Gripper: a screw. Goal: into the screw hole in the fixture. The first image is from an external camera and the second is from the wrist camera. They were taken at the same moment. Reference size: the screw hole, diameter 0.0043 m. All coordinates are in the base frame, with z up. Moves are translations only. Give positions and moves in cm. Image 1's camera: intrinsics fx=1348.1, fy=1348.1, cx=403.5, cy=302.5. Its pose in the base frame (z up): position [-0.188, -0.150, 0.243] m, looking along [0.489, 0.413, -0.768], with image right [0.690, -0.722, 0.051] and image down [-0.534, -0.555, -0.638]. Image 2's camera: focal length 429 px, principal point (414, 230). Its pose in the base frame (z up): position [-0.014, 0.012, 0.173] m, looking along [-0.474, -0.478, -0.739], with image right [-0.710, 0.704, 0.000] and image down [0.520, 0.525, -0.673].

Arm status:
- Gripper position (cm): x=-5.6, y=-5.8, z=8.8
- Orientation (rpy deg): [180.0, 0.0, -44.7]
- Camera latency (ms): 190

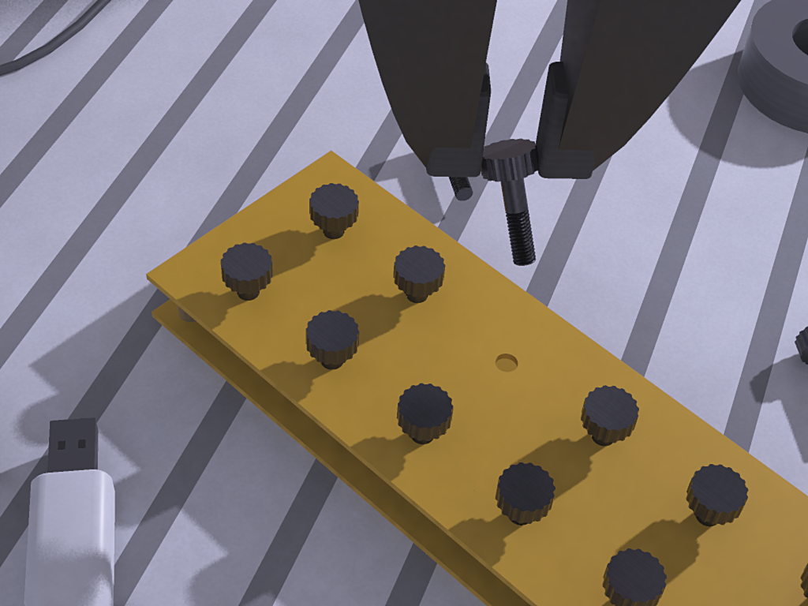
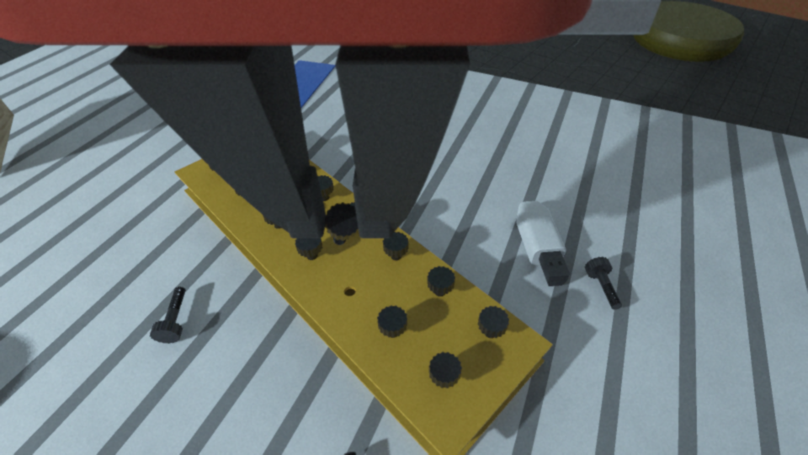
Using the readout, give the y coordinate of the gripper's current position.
-5.8 cm

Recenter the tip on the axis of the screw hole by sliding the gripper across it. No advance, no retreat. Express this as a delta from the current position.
x=0.0, y=0.0, z=0.0
